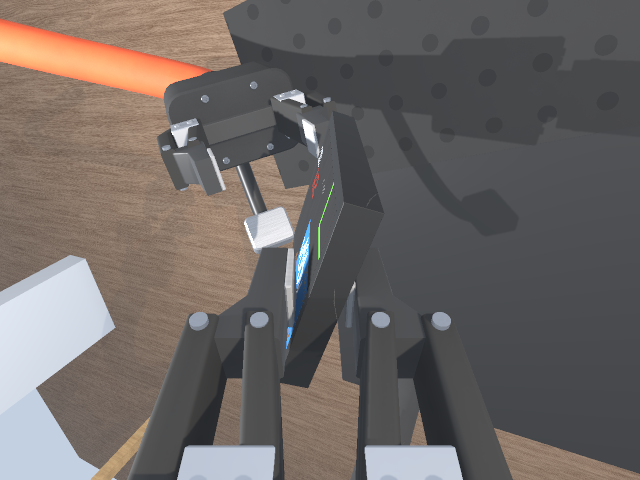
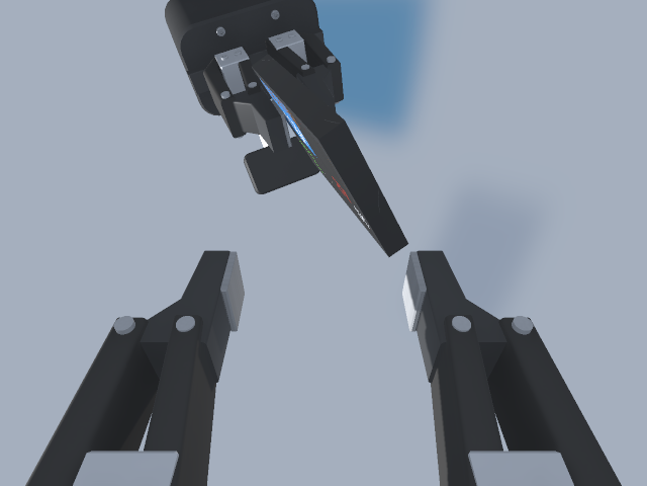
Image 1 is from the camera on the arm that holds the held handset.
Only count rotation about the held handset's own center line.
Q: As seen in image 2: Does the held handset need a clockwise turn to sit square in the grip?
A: Yes
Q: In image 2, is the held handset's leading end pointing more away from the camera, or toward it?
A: Toward
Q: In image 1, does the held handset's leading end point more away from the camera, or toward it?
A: Away
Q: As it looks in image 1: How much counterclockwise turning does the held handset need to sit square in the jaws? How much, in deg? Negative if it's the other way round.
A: 17
